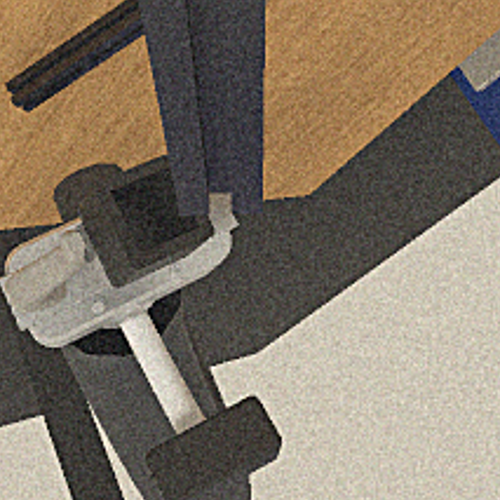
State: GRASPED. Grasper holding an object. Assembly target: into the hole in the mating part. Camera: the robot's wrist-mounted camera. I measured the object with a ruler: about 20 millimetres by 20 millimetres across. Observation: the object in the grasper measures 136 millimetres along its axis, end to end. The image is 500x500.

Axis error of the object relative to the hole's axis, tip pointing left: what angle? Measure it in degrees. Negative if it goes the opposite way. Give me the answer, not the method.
-22.8
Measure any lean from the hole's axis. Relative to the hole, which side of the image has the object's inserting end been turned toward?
Right
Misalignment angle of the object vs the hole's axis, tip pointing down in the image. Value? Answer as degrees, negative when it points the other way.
6.7
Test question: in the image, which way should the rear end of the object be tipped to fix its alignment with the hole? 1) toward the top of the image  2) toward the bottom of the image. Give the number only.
2
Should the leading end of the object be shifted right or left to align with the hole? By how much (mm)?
Left, 3.0 mm
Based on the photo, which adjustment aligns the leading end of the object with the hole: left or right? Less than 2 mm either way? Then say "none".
Left
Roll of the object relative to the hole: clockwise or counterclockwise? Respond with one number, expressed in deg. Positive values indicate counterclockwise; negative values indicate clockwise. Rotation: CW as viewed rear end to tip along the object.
-29.1
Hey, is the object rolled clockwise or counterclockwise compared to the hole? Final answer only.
Clockwise
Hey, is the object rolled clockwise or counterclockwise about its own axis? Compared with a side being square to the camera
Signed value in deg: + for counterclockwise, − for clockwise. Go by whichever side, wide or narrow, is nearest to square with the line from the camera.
-3.1
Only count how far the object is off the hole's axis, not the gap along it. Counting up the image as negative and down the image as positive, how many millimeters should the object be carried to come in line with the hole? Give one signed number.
-6.0 mm
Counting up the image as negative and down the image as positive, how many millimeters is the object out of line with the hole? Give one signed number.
+6.0 mm
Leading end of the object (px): [220, 177]
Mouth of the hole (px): [155, 209]
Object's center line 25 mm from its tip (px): [215, 126]
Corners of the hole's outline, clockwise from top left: [110, 190], [169, 166], [199, 227], [140, 253]
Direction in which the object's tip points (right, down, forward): [0.09, 0.49, 0.87]
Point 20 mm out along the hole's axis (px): [176, 187]
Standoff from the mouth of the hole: 45.6 mm
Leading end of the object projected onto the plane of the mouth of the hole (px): [165, 229]
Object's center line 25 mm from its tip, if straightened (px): [260, 139]
